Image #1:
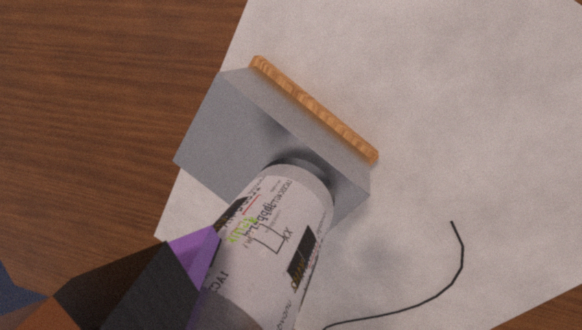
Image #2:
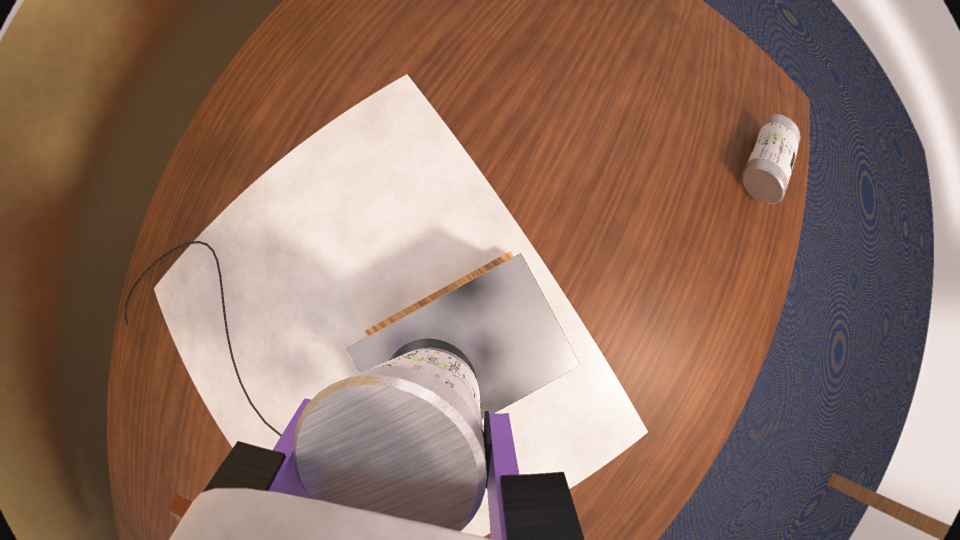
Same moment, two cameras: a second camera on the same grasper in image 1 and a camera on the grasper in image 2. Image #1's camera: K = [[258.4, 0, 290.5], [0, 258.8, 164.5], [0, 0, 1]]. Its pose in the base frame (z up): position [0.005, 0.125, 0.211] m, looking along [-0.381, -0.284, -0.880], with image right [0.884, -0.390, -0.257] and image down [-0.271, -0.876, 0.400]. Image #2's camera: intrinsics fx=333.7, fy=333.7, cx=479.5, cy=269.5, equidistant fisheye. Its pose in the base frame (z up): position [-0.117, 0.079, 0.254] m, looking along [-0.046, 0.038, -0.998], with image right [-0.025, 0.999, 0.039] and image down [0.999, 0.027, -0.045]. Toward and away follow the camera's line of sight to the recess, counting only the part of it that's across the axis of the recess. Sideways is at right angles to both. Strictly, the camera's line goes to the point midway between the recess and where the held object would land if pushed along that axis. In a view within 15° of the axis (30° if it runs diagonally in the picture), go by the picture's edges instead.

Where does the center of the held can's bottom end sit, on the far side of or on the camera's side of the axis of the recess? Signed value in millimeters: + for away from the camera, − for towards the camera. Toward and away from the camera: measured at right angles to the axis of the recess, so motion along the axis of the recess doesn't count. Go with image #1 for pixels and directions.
-3.2

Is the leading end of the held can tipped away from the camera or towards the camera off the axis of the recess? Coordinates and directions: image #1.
towards

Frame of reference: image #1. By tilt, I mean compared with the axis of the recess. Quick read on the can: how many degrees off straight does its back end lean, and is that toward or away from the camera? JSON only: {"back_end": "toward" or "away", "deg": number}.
{"back_end": "away", "deg": 6}

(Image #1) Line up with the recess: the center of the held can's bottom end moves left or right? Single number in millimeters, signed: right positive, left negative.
-0.5

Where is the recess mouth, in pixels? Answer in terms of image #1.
(293, 195)

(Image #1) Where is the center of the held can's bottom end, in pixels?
(292, 200)

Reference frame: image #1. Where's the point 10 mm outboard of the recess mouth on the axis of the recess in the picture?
(289, 204)

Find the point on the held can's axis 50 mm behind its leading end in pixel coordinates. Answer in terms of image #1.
(252, 265)

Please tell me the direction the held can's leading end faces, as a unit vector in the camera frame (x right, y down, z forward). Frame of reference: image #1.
[0.35, -0.45, 0.82]

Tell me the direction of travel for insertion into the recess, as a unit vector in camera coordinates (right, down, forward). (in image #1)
[0.26, -0.40, 0.88]

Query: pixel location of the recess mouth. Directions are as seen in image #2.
(429, 384)

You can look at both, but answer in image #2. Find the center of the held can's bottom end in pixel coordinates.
(431, 394)

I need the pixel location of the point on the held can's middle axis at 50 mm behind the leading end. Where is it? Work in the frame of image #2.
(415, 420)

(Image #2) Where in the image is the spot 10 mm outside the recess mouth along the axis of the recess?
(427, 389)

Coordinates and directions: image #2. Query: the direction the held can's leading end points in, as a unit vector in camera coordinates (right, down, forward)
[-0.02, 0.16, 0.99]

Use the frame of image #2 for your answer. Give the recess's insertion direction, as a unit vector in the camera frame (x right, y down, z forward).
[-0.04, 0.04, 1.00]

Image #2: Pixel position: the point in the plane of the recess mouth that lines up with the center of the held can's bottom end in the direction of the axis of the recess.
(433, 388)

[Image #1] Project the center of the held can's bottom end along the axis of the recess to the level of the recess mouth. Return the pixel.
(296, 192)
